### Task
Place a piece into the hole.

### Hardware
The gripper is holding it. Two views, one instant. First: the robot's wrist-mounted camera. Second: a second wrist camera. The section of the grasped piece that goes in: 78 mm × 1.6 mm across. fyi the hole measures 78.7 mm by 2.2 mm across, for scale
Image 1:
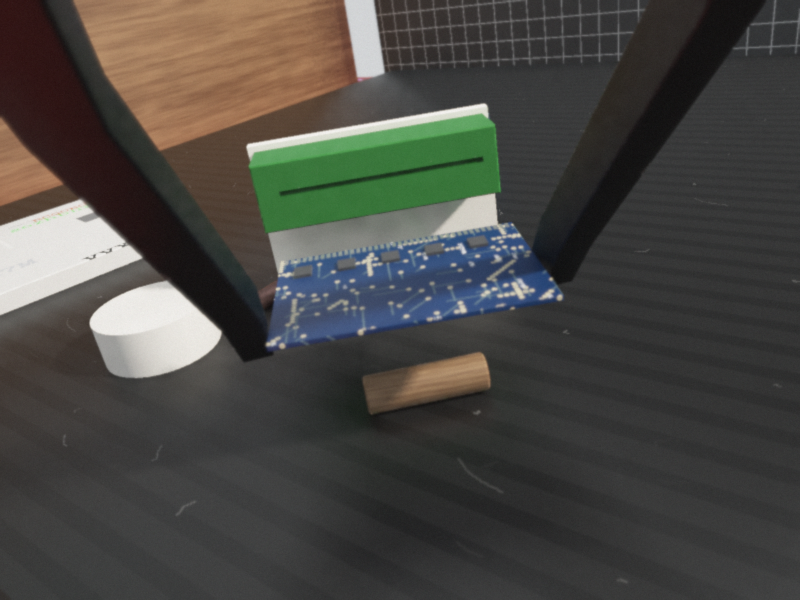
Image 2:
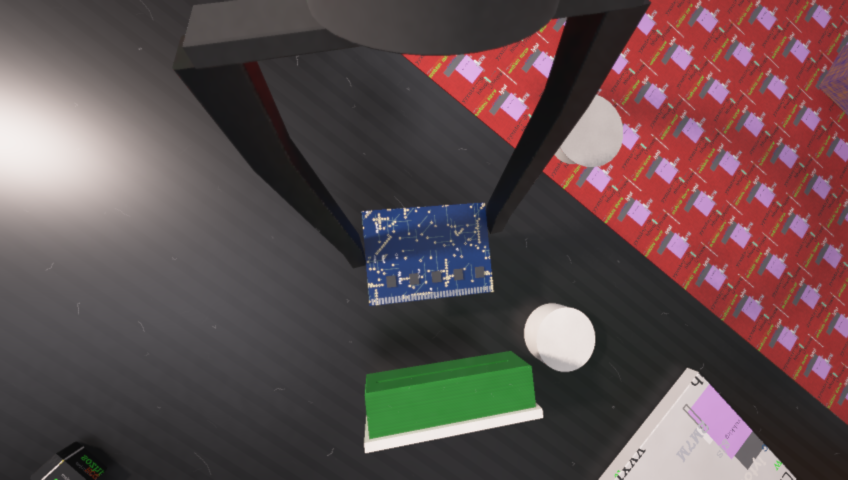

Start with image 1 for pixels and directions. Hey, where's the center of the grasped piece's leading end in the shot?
(396,243)
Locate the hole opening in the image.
(381,176)
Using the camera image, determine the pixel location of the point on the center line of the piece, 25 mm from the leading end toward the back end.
(404,273)
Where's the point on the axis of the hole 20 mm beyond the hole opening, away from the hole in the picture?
(386,192)
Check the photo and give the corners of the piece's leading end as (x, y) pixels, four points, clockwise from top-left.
(286,260), (506,222), (506,227), (287,264)
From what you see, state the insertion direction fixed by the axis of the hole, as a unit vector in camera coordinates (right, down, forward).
[-0.10, -0.43, 0.90]
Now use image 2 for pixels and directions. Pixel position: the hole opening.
(443,371)
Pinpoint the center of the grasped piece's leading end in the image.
(433,298)
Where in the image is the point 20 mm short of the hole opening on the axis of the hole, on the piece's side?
(440,336)
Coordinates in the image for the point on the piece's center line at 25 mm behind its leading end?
(429,258)
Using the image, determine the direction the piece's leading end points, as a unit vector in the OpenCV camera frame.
[0.09, 1.00, -0.02]
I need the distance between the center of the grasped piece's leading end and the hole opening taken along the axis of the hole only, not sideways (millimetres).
40 mm
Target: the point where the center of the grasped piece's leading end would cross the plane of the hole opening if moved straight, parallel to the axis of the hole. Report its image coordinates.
(439,363)
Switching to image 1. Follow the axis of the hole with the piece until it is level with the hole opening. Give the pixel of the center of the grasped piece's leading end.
(386,206)
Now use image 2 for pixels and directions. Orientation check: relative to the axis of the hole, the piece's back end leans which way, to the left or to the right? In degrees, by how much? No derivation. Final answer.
Right, 1 deg
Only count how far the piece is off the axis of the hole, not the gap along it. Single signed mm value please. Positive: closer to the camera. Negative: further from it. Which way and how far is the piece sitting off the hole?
-12
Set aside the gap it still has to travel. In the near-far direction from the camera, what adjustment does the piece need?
Move it nearer the camera.
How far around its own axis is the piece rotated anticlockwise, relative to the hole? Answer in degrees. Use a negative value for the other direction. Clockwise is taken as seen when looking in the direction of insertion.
0
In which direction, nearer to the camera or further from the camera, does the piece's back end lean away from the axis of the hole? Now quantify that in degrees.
0 deg
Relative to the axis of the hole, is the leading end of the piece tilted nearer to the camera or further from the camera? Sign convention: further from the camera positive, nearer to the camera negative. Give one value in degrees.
0
